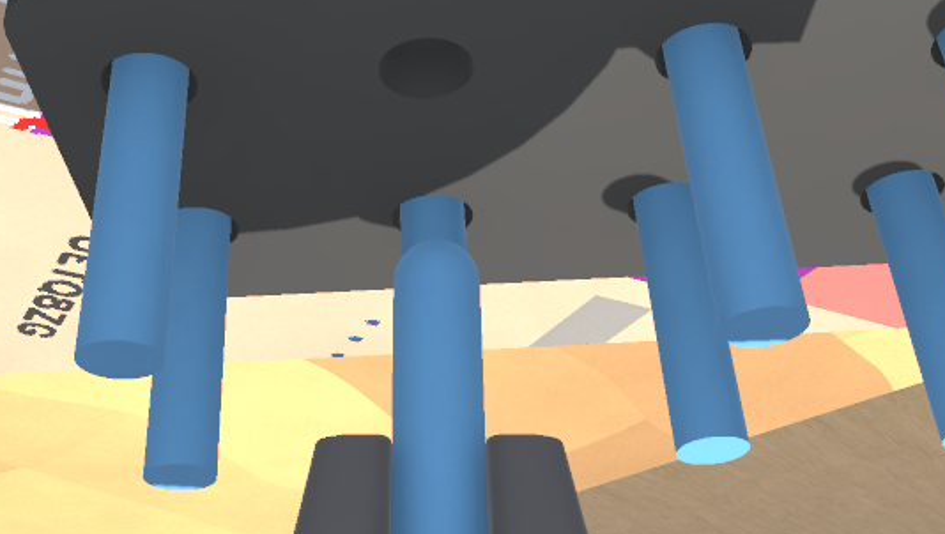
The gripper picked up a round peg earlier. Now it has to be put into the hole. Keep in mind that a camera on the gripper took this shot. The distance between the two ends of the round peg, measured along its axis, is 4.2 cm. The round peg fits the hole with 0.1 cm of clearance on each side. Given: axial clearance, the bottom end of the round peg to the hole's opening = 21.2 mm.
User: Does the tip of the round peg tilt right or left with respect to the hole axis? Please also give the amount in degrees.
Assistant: right, 2°
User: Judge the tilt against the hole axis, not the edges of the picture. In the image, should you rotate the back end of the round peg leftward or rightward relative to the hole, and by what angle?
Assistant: Rightward, 2°
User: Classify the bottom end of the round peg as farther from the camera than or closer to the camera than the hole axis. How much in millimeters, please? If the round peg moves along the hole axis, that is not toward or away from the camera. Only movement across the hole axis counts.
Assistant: closer, 1 mm
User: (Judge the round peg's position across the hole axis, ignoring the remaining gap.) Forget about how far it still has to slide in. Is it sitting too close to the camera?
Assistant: Yes
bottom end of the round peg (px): (436, 246)
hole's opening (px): (426, 69)
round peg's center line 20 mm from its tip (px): (438, 457)
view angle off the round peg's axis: 59°
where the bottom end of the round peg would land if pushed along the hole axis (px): (425, 64)
